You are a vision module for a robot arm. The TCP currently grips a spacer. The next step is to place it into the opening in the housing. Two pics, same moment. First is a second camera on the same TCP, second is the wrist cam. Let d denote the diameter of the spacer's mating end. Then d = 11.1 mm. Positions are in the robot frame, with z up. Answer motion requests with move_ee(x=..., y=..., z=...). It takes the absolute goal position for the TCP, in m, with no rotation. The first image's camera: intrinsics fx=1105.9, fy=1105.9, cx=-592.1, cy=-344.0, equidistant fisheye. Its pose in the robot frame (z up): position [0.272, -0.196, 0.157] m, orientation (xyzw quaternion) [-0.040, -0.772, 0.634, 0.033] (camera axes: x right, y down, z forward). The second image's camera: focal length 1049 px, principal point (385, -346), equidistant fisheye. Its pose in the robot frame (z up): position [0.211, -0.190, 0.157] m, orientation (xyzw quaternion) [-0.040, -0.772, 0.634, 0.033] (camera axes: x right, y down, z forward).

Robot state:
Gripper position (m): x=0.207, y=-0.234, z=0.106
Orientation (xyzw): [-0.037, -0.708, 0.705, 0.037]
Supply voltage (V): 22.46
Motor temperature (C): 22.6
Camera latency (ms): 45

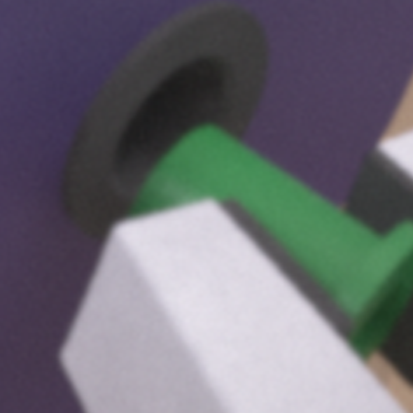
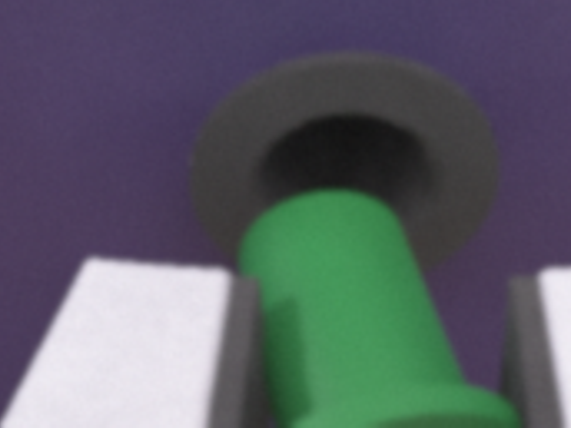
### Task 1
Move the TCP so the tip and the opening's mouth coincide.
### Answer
move_ee(x=0.205, y=-0.238, z=0.109)
